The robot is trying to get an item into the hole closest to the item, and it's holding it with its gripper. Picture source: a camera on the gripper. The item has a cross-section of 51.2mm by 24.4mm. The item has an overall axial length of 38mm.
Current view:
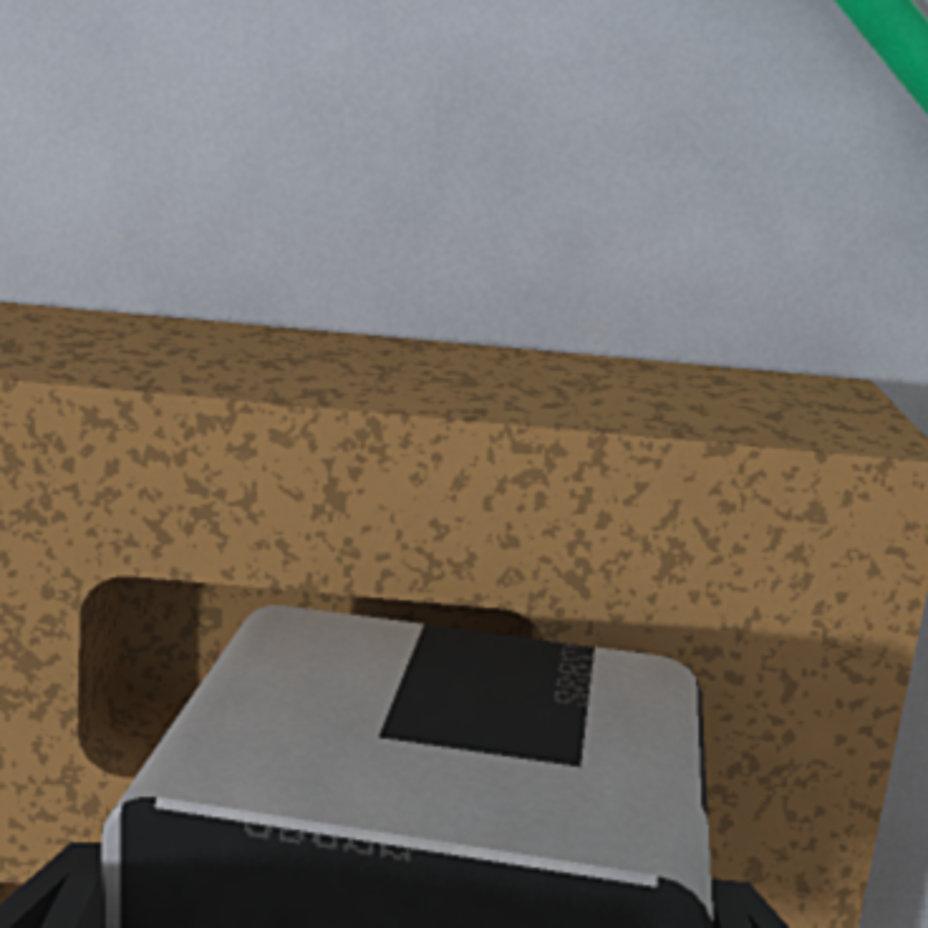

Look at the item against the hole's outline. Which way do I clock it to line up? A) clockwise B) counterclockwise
A
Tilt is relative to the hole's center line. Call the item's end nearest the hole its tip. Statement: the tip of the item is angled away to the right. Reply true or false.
true
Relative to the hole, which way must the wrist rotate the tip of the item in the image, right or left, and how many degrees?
Left, 9 degrees
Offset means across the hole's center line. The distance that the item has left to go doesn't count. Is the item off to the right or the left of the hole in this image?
The right
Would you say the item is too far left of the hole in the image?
No
